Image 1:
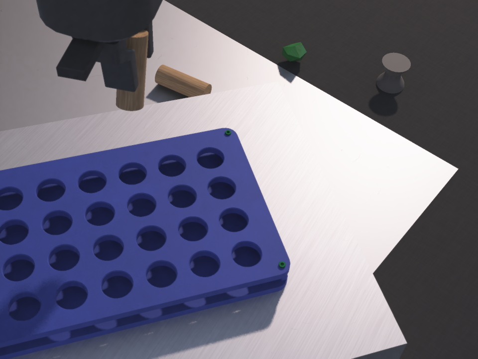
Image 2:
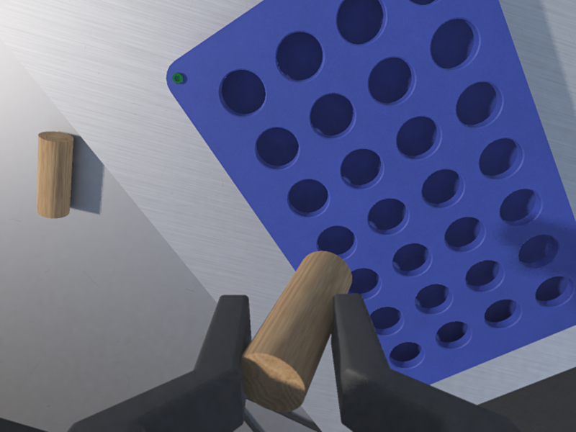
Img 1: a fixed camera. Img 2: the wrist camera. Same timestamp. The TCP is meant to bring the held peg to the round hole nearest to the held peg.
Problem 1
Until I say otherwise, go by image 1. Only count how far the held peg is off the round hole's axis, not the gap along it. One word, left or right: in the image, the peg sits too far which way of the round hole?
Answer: right
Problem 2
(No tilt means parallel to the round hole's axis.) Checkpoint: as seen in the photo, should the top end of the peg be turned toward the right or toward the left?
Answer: left
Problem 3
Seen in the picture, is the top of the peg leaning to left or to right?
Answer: right
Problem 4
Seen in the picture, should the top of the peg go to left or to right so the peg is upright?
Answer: left
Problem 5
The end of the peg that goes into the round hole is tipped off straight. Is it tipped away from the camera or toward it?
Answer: toward
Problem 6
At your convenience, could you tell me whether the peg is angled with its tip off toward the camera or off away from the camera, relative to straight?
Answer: Toward
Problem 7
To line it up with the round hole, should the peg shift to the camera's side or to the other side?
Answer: the other side
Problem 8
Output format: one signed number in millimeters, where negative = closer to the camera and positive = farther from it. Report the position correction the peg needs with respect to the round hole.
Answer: 2.9
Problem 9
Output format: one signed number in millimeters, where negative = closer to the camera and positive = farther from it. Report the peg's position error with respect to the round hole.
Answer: -2.9
